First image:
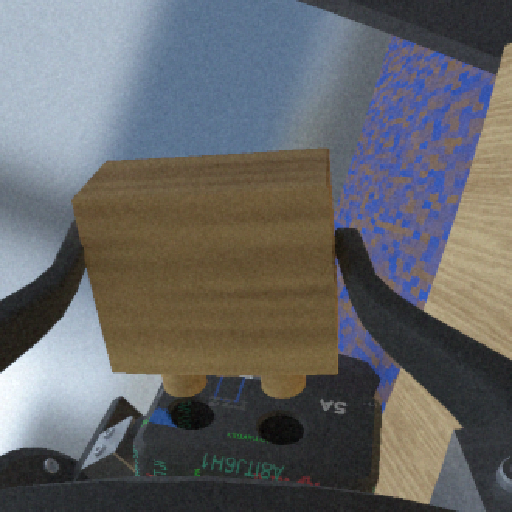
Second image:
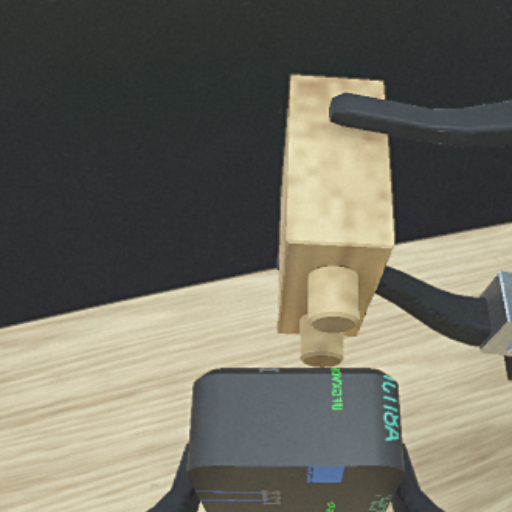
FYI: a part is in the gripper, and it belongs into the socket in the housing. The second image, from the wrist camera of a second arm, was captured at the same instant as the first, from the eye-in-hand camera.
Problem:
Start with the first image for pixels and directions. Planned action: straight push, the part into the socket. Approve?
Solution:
Not yet. Tilt the part's rear end 9° to the right, pivoting on its tip. Twist it 4° clockwise, as seen from its rear end. Move the part 1 mm to the right and 5 mm away from the viewer. Then push it straight in.
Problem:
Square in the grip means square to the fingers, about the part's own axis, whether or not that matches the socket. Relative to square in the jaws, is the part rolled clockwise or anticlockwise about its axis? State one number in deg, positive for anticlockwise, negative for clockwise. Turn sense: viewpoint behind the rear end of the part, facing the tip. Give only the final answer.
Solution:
-9
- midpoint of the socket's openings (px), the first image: (236, 420)
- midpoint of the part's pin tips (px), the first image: (234, 386)
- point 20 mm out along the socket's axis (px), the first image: (240, 347)
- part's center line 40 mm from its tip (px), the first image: (208, 204)
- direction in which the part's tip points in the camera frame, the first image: [0.12, 0.94, 0.31]
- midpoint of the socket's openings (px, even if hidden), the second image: (302, 413)
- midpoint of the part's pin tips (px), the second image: (327, 344)
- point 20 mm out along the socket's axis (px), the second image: (301, 314)
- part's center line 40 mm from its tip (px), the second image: (326, 164)
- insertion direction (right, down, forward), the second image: [0.00, 0.87, -0.50]
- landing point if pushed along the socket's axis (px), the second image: (329, 413)
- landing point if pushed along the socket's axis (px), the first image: (231, 434)
